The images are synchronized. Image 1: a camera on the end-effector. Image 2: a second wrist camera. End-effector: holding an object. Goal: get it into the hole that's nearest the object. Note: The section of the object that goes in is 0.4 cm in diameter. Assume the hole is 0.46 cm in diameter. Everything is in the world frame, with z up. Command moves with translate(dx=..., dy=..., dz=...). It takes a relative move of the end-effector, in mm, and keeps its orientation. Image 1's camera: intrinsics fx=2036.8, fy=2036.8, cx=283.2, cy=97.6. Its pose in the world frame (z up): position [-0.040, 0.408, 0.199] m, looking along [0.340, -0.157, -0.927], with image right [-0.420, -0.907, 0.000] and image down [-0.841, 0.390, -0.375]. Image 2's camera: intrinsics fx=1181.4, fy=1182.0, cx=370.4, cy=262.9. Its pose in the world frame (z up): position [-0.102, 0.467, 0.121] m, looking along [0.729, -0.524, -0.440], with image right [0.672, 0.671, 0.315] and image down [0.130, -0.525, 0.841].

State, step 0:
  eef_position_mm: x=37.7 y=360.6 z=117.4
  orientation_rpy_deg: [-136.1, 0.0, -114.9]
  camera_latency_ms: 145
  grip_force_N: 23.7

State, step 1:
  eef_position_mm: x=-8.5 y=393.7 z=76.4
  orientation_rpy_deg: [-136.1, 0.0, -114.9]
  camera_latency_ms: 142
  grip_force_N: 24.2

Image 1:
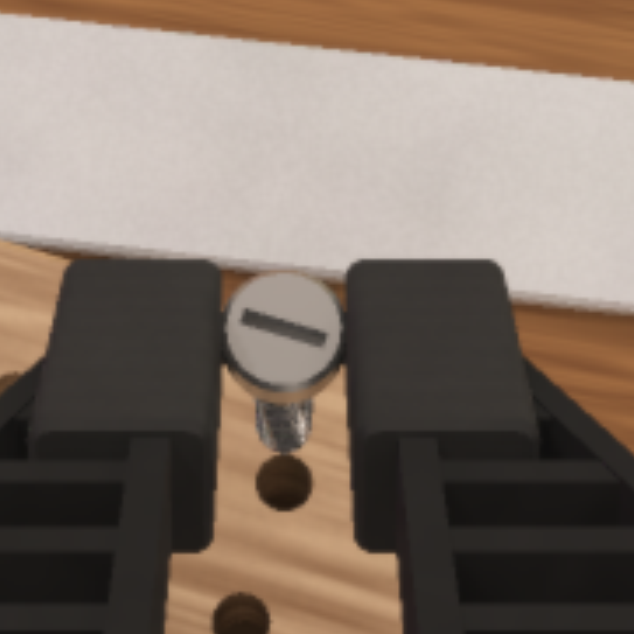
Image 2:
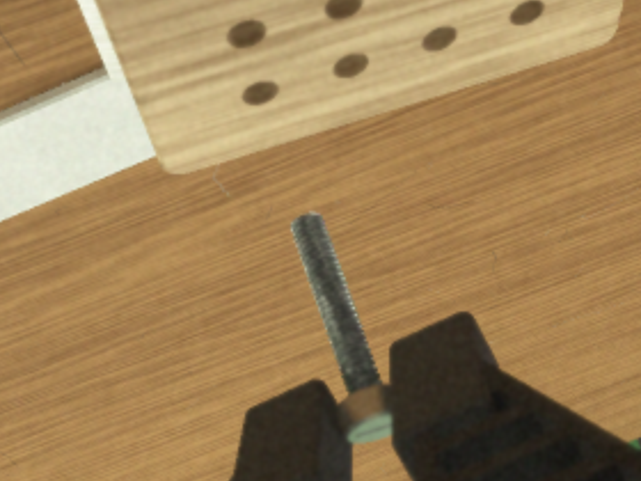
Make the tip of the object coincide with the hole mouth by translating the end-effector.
translate(dx=-0.3, dy=0.1, dz=-18.5)
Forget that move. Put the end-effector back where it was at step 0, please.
translate(dx=46.2, dy=-33.1, dz=41.0)
